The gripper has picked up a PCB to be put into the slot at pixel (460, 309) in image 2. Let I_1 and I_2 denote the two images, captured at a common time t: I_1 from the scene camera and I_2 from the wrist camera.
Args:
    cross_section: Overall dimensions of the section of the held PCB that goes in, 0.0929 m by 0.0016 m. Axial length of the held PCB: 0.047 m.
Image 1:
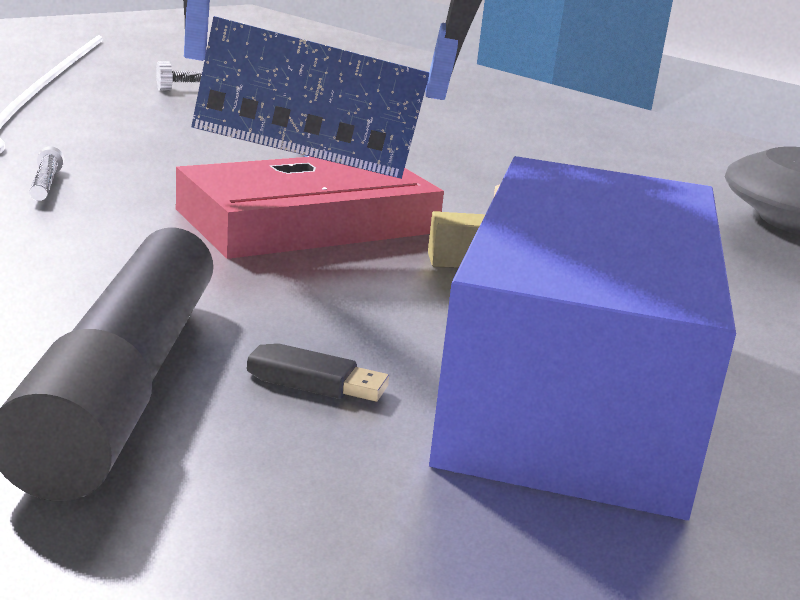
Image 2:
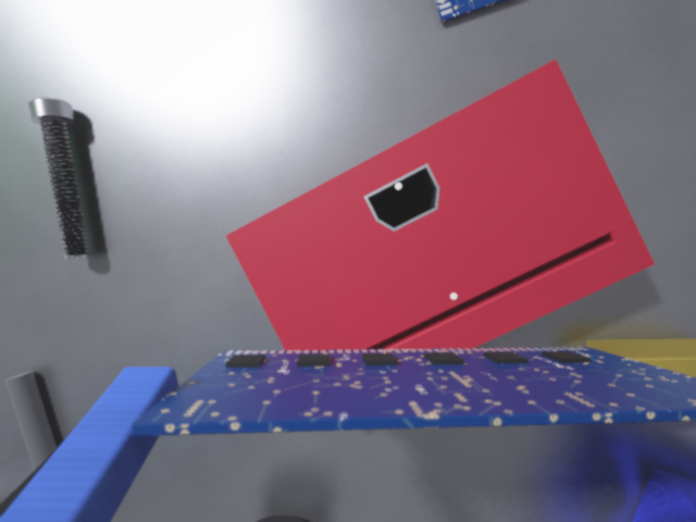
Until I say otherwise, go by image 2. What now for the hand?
Tilt the PCB's rear end 9.7° left and 6.2° toward the bottom of the picture, pivoting on its leading end. Twist it 27.5° counterclockwise, as seen from its rear end. Move the PCB 14.8 mm right and 7.1 mm toward the top of the picture. Then push it straight in.
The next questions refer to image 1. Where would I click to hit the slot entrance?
x=329, y=192
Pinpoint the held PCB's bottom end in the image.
x=298, y=153
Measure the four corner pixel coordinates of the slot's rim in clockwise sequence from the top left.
x=233, y=200, x=414, y=183, x=416, y=185, x=235, y=202
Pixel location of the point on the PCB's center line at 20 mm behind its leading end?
x=308, y=108
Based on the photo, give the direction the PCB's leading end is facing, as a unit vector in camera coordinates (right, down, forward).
[-0.25, 0.92, 0.29]
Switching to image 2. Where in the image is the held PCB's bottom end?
x=412, y=352
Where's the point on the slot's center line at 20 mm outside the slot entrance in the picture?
x=474, y=326
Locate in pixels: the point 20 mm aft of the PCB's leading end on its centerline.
x=434, y=371
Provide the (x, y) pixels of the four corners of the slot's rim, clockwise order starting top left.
x=323, y=370, x=605, y=236, x=609, y=243, x=327, y=377
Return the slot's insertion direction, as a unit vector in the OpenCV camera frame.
[0.08, -0.08, 0.99]
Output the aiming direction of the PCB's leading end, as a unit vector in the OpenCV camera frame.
[-0.09, 0.03, 1.00]
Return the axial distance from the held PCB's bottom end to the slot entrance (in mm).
19.1 mm
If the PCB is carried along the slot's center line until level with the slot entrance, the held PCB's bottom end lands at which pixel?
x=409, y=332
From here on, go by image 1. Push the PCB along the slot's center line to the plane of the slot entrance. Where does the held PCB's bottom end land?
x=295, y=195
